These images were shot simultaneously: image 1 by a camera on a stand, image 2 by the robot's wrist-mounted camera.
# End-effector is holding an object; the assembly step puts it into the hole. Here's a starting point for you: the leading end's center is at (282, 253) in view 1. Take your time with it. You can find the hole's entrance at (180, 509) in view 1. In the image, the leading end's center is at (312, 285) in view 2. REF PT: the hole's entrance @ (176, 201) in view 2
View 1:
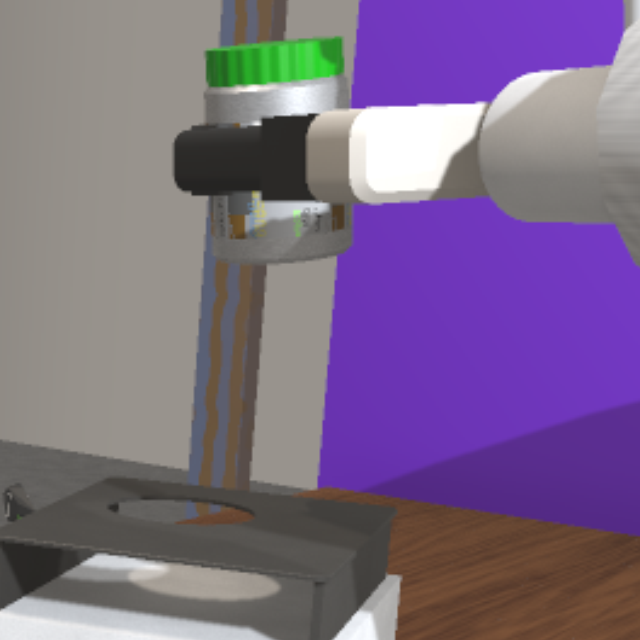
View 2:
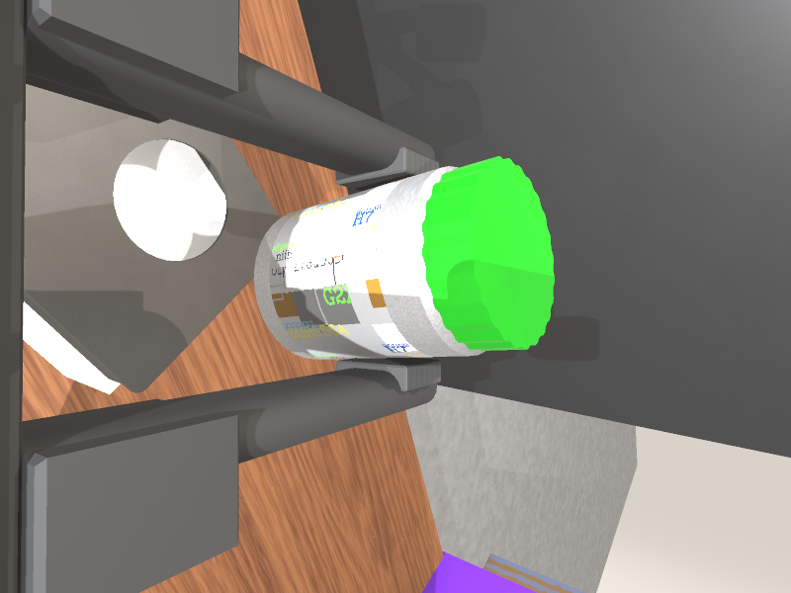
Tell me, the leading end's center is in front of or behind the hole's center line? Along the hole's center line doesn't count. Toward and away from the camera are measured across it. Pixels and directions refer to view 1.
behind

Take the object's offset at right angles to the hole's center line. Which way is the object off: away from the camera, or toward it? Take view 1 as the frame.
away
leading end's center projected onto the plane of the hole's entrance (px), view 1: (261, 507)
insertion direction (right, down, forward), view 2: [-0.79, -0.06, 0.60]
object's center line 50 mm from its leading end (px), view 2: (438, 265)
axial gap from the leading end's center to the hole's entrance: 92.7 mm

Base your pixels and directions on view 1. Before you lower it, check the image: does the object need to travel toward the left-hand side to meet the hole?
Yes
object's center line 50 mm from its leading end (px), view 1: (276, 111)

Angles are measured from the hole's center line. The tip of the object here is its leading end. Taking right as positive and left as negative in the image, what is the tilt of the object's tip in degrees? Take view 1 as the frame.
7°
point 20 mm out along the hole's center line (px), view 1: (184, 455)
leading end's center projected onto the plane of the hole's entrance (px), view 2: (166, 273)
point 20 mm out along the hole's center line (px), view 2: (201, 198)

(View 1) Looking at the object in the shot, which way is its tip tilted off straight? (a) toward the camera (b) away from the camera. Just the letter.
b

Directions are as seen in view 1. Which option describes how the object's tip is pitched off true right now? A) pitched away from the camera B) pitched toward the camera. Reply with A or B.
A
